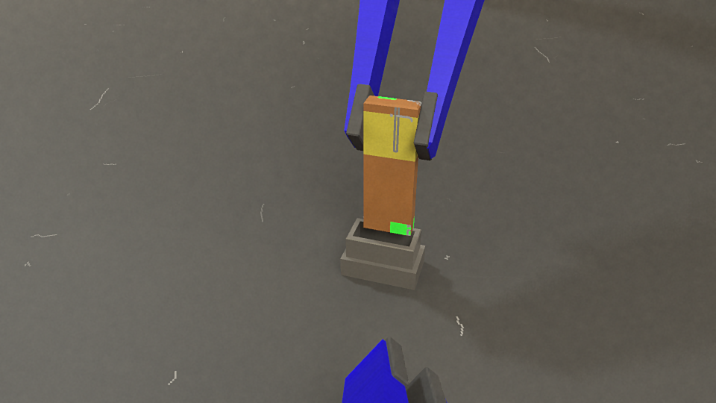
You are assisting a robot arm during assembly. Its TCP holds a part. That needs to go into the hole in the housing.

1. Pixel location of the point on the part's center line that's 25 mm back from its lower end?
(390, 179)
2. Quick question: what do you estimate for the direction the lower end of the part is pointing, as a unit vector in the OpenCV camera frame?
[0.01, 0.83, 0.56]
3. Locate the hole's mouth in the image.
(384, 233)
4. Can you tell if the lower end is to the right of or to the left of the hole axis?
right
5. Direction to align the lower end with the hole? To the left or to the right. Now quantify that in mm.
1.9 mm left
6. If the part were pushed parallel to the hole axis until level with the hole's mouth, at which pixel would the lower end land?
(388, 234)
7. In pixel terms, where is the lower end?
(388, 228)
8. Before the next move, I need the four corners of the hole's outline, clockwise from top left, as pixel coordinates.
(360, 221), (415, 231), (409, 246), (352, 235)
